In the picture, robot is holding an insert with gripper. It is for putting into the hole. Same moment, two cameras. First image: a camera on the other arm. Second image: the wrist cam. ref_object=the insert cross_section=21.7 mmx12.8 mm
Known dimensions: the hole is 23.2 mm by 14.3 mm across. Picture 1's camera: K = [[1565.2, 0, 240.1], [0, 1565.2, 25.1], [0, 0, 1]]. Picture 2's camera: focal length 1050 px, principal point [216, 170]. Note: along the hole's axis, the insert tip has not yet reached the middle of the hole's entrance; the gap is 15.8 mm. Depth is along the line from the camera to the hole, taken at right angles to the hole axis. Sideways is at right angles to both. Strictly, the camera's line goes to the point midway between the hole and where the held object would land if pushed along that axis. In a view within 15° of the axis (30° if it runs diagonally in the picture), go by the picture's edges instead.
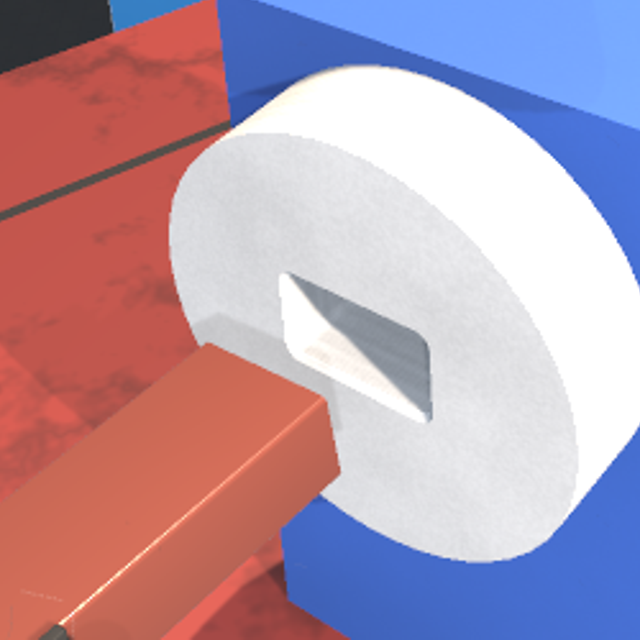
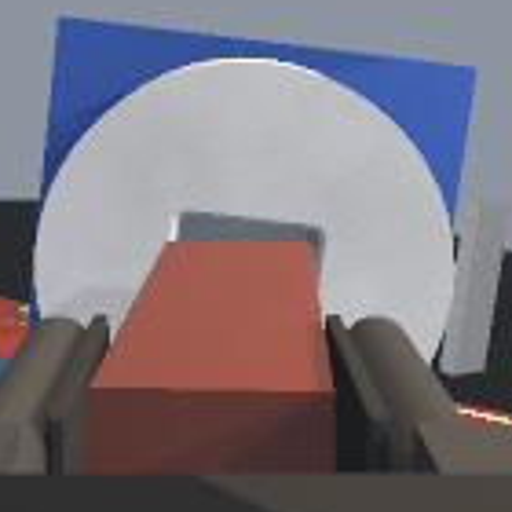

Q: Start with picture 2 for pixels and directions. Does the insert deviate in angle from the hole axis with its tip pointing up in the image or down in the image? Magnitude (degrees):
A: down, 1 deg

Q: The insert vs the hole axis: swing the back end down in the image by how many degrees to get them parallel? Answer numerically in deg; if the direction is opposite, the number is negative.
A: 1

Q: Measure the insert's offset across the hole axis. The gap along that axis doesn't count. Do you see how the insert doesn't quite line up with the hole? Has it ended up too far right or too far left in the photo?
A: It's ended up too far left.

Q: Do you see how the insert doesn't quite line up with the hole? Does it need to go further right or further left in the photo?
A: It needs to go further right.

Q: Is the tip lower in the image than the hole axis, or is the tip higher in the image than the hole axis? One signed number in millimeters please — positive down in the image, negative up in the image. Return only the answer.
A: -1.1

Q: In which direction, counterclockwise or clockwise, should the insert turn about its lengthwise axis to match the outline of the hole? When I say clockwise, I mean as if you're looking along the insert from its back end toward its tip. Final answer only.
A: clockwise

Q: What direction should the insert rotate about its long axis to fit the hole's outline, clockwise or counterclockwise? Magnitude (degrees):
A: clockwise, 7 deg

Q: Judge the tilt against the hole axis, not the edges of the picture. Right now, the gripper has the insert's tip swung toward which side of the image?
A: Right

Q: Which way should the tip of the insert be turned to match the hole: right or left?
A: Left
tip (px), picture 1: [271, 406]
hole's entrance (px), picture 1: [354, 346]
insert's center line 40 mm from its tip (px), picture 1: [37, 604]
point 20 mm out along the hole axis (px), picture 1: [260, 435]
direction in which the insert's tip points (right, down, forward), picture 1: [0.69, -0.43, 0.59]
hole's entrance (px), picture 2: [244, 266]
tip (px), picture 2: [237, 283]
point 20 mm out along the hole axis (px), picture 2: [247, 298]
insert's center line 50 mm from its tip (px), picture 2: [218, 400]
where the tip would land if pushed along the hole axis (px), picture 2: [236, 259]
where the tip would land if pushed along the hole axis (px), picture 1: [345, 337]

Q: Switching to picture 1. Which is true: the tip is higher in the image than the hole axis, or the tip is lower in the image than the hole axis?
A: higher

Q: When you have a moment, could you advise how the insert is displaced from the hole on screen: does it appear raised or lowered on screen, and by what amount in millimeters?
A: Raised, 1.7 mm
